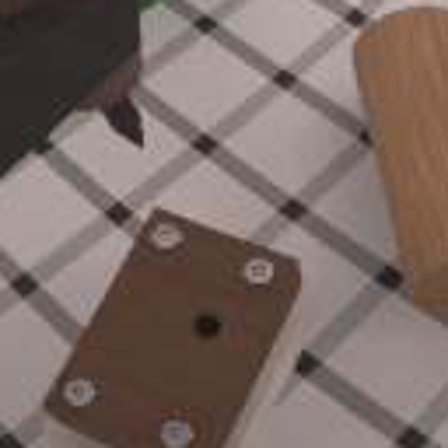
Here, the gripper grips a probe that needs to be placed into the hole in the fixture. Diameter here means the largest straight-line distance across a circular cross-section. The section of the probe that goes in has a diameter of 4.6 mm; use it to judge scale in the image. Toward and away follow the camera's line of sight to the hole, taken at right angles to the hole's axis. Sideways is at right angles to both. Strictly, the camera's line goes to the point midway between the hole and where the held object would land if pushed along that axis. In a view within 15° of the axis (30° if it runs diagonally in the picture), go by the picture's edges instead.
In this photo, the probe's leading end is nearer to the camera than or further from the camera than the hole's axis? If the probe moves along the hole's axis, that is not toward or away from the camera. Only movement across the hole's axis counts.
Further

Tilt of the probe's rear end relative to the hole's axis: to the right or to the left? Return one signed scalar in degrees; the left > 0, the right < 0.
+7

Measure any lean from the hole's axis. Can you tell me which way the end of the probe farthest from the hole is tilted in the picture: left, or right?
Left

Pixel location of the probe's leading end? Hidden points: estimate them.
(141, 146)

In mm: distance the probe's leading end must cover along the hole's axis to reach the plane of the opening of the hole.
61.1 mm

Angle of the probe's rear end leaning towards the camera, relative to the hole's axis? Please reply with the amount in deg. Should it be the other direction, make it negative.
-8

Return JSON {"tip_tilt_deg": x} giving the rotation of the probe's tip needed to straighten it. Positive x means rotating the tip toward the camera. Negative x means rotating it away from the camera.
{"tip_tilt_deg": -8}

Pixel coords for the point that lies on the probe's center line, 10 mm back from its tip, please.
(117, 106)

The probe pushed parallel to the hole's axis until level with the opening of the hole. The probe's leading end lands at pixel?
(199, 294)
